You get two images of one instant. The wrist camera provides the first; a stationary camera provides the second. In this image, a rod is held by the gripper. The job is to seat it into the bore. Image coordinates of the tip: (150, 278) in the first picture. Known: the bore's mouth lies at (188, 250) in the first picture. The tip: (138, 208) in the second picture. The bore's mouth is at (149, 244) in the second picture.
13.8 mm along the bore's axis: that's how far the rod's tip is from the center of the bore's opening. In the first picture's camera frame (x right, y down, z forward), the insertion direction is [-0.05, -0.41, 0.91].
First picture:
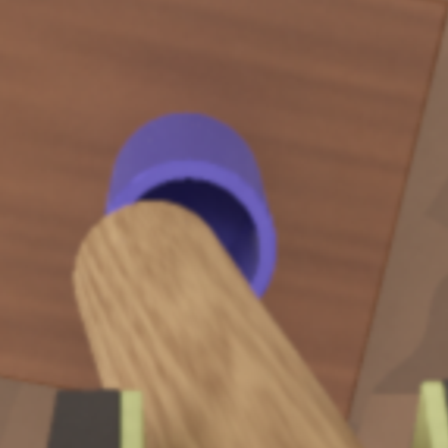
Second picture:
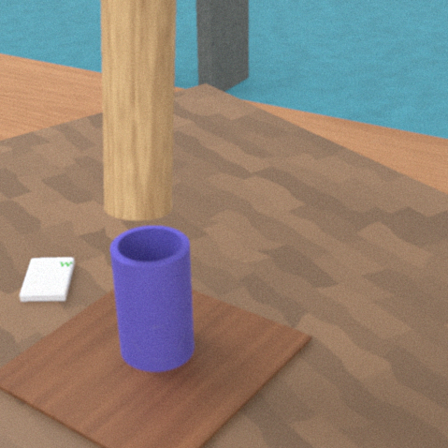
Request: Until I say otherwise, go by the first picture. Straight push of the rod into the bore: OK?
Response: No. Tilt the rod's back end 8.3° left, pivoting on its tip. Move the rod 4.6 mm right. Then slide it straight in.
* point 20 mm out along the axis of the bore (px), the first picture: (189, 293)
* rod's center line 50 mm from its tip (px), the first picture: (224, 429)
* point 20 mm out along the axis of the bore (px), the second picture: (145, 180)
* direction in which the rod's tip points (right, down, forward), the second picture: [0.00, 0.90, 0.44]
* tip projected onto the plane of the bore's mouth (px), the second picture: (141, 252)
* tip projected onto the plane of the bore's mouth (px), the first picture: (152, 249)
